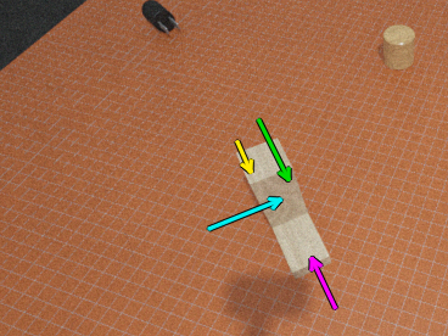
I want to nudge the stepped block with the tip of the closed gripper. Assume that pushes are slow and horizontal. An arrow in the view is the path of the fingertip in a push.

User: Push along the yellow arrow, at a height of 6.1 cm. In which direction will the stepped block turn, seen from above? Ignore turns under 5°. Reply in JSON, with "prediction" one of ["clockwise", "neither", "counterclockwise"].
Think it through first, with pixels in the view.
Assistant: The push goes from (237, 141) to (250, 171).
In the view, it goes mostly down.
The center of mass is at (281, 201). Projected to the push's height, it's at (270, 173).
The push's line passes left of the center of mass.
Pushing down, left of the center of mass, turns it counterclockwise.
Answer: {"prediction": "counterclockwise"}
